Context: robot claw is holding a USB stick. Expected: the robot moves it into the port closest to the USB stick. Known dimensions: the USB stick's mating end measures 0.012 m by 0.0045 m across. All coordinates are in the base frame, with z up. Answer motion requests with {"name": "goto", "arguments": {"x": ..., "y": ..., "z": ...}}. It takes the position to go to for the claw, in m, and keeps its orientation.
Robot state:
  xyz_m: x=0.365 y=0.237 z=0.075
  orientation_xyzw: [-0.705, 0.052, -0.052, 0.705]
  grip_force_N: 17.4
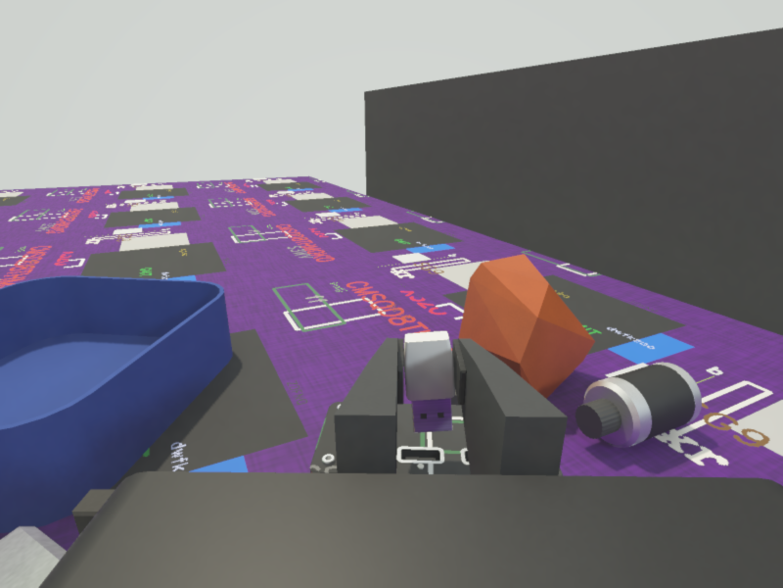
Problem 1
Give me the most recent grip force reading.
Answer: 17.4 N
